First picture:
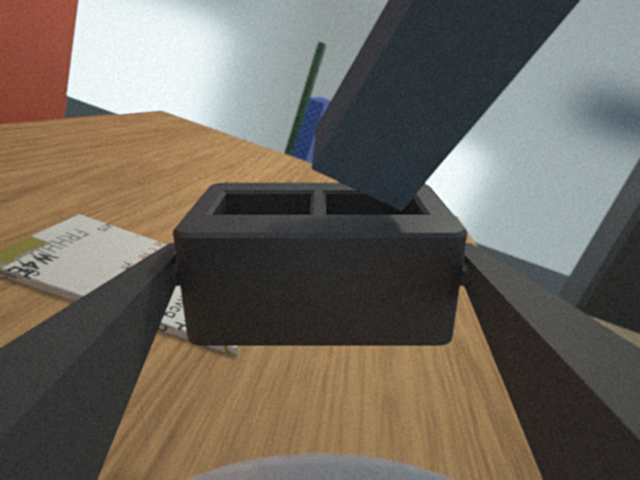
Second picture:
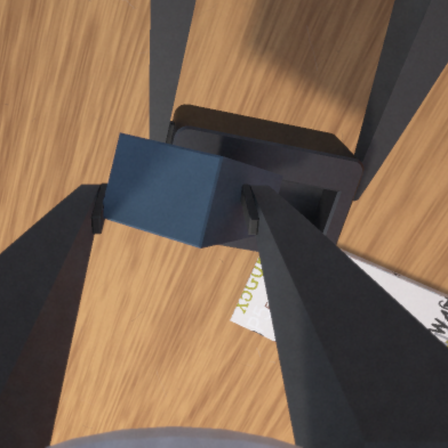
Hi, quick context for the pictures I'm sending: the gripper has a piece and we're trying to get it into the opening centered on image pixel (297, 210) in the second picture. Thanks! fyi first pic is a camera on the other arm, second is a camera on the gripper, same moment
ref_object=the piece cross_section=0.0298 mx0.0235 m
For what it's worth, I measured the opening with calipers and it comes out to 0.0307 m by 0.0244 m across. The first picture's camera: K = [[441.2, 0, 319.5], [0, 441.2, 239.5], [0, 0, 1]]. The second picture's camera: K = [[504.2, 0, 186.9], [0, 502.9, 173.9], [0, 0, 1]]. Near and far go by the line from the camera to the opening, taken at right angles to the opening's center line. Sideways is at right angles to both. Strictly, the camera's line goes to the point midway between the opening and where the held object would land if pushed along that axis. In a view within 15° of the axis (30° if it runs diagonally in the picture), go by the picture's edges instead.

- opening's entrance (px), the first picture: (264, 201)
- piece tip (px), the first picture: (356, 168)
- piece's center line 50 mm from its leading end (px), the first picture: (466, 10)
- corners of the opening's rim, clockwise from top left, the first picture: (225, 190), (311, 190), (310, 213), (209, 213)
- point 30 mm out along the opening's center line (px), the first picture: (259, 107)
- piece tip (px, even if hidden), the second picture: (241, 195)
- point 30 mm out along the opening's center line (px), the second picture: (314, 245)
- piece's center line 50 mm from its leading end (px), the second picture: (200, 191)
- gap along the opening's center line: 13 mm
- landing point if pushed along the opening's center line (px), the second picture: (237, 182)
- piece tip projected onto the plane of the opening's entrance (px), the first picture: (355, 209)
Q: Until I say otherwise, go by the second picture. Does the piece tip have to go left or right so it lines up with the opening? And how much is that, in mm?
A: right, 19 mm
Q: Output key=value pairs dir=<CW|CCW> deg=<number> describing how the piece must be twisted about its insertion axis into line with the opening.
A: dir=CW deg=2
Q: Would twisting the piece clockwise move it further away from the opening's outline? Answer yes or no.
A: No
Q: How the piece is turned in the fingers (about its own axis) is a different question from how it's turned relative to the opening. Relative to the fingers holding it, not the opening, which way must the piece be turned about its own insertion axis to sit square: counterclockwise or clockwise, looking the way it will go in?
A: Counterclockwise
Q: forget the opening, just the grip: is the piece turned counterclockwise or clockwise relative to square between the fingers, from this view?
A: clockwise
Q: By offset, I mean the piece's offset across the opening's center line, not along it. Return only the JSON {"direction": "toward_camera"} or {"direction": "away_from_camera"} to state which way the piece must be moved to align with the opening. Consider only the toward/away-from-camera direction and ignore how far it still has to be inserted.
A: {"direction": "away_from_camera"}
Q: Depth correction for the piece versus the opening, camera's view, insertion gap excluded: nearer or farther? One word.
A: farther
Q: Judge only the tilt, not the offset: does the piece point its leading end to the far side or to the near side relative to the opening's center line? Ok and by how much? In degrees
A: far side, 33°
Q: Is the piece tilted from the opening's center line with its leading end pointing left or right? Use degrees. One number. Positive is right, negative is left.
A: 11
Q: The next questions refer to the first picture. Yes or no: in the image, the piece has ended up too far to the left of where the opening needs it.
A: No
